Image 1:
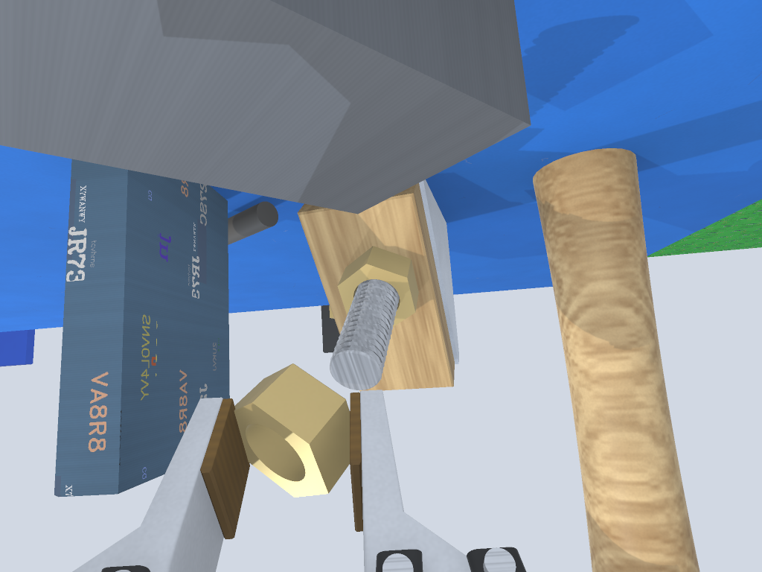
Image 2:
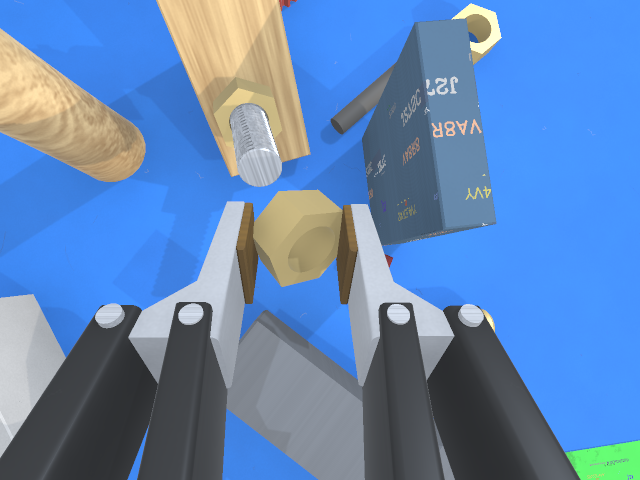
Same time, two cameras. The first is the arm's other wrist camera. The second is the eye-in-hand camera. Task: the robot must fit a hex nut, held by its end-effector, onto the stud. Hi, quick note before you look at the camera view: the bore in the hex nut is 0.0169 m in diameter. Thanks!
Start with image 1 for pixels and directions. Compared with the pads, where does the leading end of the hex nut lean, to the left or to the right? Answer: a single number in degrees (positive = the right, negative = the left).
33
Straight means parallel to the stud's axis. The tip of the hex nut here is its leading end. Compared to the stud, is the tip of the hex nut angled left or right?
Right.
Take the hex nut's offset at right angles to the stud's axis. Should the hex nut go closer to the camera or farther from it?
Farther
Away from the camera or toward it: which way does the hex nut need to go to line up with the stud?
away
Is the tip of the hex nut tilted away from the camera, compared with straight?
No
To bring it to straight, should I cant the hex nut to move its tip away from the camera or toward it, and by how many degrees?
Tip away from the camera, 7°
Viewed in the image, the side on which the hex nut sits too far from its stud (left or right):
Left
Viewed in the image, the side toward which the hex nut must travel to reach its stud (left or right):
Right
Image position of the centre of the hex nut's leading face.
x=311, y=411
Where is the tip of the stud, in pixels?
x=354, y=372
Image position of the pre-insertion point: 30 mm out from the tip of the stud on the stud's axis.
x=328, y=459
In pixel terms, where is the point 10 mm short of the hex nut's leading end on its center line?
x=285, y=441
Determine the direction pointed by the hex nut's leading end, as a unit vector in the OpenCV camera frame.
[0.50, -0.49, 0.71]
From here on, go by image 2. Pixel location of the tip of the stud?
x=260, y=169
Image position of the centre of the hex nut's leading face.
x=288, y=225
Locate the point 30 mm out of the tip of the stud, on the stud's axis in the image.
x=273, y=223
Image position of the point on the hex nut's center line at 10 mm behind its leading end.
x=305, y=243
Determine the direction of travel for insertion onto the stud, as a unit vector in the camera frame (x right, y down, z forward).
[-0.25, -0.67, 0.70]
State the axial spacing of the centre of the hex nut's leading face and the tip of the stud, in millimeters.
22.7
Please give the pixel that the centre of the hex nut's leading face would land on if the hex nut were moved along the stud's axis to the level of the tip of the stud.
x=277, y=185
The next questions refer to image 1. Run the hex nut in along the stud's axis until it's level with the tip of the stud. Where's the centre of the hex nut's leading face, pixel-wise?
x=334, y=350
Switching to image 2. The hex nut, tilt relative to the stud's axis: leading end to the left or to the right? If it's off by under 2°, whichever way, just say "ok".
Left
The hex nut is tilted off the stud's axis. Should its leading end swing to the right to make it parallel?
Yes
